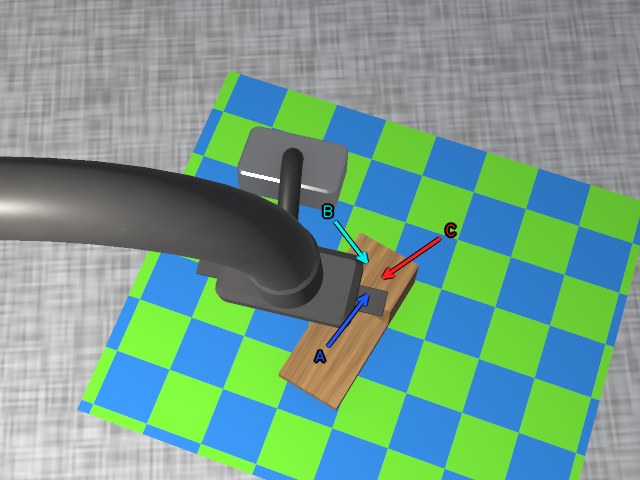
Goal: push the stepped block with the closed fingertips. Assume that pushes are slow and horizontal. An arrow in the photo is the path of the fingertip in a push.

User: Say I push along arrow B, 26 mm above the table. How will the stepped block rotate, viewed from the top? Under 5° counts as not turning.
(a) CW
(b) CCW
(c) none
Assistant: a
